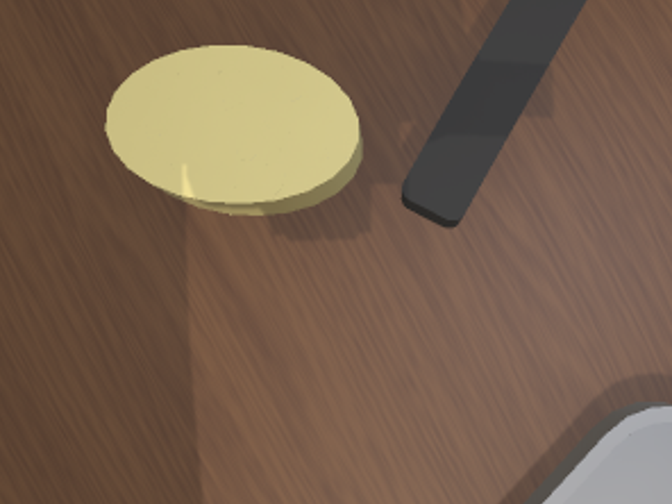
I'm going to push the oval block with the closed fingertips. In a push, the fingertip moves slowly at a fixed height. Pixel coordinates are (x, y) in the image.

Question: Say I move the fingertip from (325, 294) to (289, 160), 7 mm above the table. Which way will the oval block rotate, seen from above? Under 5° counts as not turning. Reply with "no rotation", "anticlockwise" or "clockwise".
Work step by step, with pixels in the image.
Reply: In the image, it goes mostly up.
The center of mass is at (235, 131). Projected to the push's height, it's at (238, 135).
The push's line passes right of the center of mass.
Pushing up, right of the center of mass, turns it counterclockwise.
Answer: anticlockwise
